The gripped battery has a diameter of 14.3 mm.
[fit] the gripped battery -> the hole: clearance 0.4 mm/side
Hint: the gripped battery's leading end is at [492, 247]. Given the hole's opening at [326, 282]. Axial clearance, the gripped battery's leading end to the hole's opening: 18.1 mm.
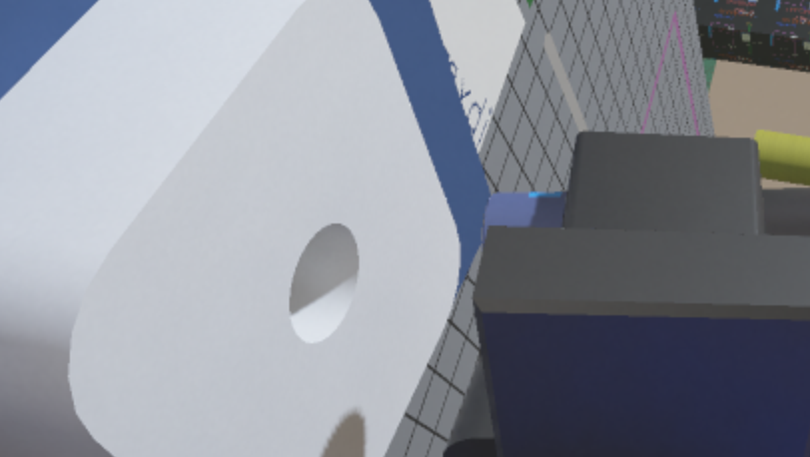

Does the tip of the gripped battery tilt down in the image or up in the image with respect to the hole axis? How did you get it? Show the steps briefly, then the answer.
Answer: Tip at [492, 247]
10 mm back along its center line: [570, 246]
If it were straight, that would be at [566, 260]
The difference has a component of 14.9 px up in the image
At about 7.74 px/mm, that's 14.9 / 7.74 = 1.9 mm
Its rear end leans asin(1.9 / 10) = 11° that way, so its tip points down in the image
Answer: Down
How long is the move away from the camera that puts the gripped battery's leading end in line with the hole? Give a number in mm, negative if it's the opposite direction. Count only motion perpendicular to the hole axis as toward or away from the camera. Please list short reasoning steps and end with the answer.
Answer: Tip at [492, 247], hole at [326, 282]
Gap along the axis ≈ 18.1 mm
Pushed straight in, it lands at [361, 226]
Its miss has a component of 21.6 px farther from the camera
Scale that way ≈ 4.01 px/mm
Offset = 21.6 / 4.01 = 5.4 mm
Answer: -5.4
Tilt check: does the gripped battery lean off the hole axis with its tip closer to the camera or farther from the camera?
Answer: Closer
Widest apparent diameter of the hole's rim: 122 px
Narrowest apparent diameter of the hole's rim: 63 px
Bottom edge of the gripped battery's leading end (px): [491, 303]
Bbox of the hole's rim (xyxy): [289, 223, 358, 342]
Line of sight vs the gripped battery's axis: 79°
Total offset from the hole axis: 9.5 mm
